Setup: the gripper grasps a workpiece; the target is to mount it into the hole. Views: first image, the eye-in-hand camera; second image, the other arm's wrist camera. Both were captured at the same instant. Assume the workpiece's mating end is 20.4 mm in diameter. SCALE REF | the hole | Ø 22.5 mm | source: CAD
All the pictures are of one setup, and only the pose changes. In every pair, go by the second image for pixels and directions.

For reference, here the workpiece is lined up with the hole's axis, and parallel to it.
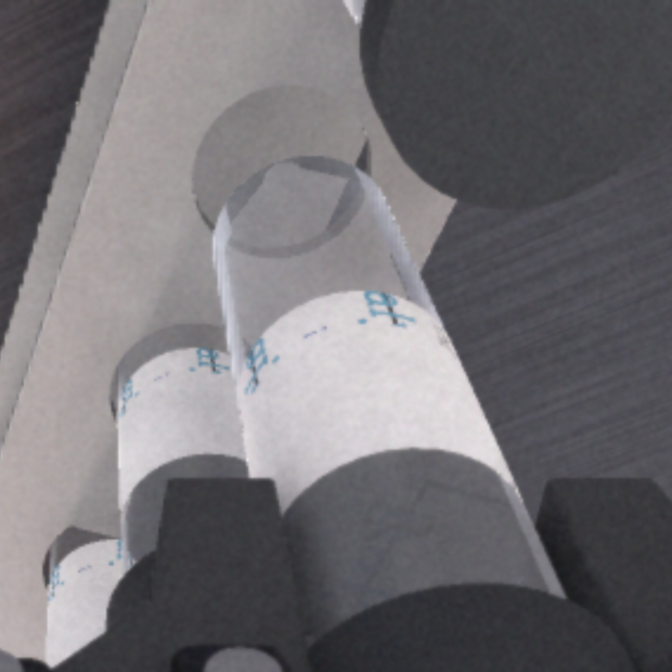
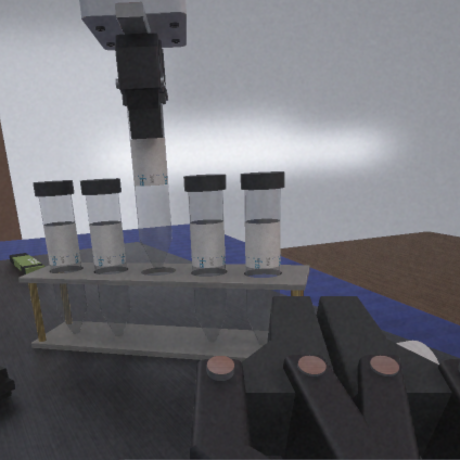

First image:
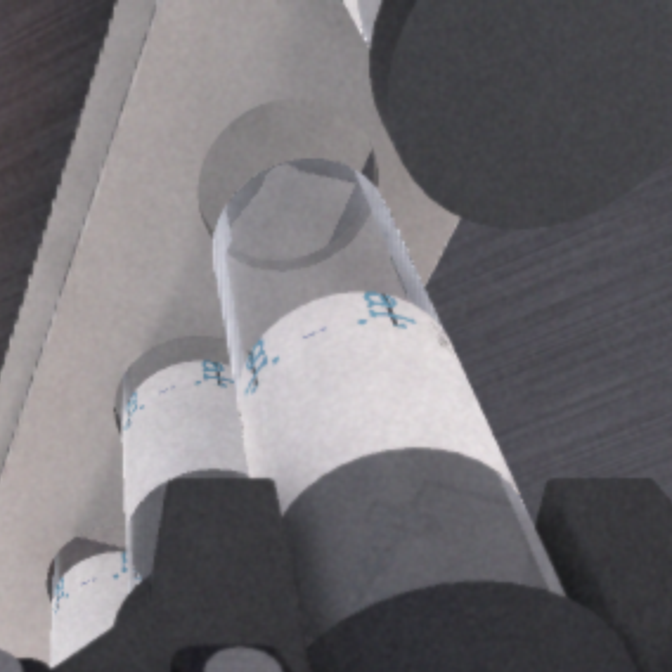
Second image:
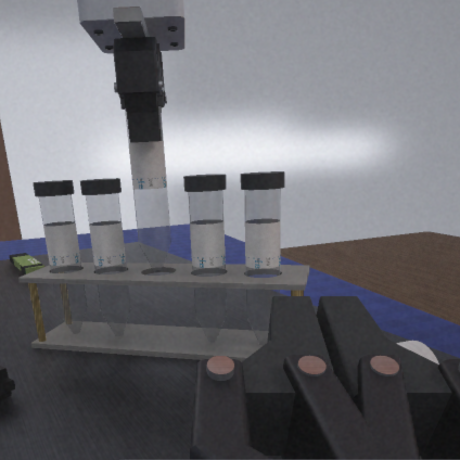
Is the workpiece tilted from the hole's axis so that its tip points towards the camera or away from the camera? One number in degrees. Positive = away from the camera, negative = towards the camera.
0.0
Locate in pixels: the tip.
(157, 271)
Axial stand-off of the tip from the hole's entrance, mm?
0 mm

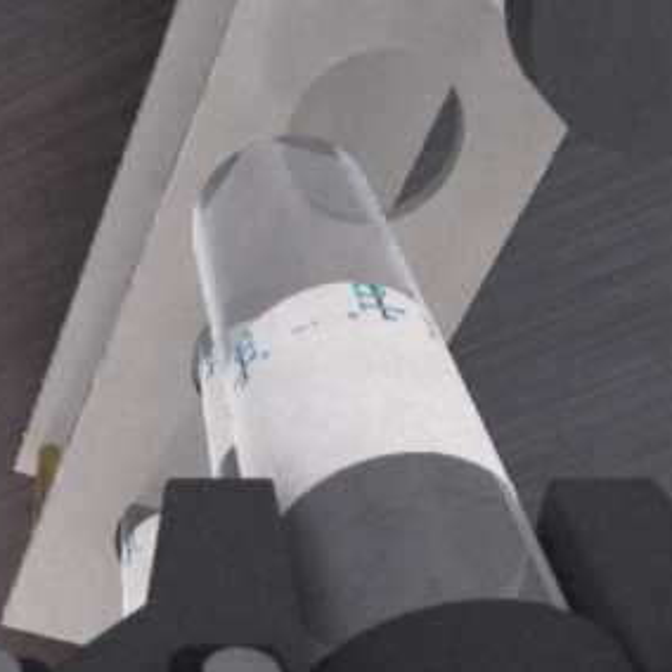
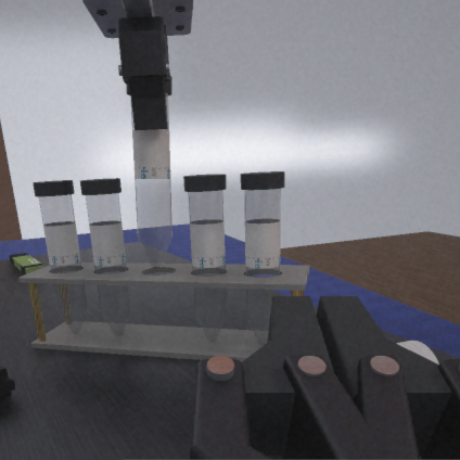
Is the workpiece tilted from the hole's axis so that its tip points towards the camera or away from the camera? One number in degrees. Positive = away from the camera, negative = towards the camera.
-2.0
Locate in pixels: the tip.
(156, 267)
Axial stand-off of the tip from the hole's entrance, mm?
6 mm
